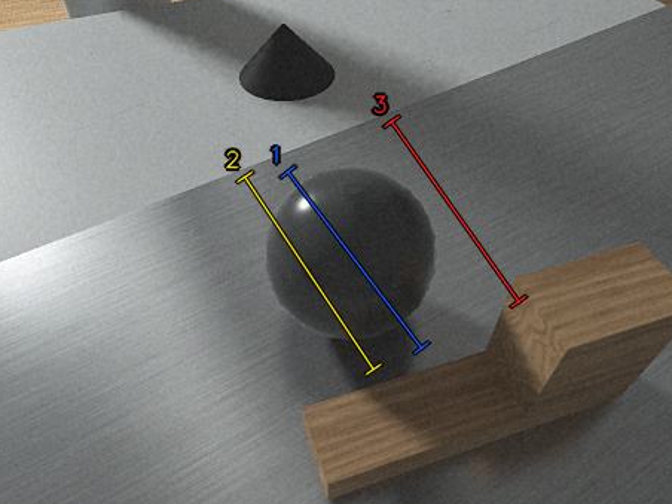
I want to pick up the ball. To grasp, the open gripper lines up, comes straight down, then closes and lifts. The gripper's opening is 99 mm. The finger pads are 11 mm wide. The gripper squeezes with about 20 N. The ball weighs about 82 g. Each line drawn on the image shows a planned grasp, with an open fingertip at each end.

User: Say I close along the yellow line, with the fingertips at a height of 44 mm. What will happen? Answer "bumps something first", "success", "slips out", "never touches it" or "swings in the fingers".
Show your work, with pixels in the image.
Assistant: Open fingertips: (244, 177) and (373, 369)
Way in: clear.
The fingers overlap it by 15 mm from their tips.
They meet a corner or a slope.
That's too steep for friction to hold.
Answer: slips out
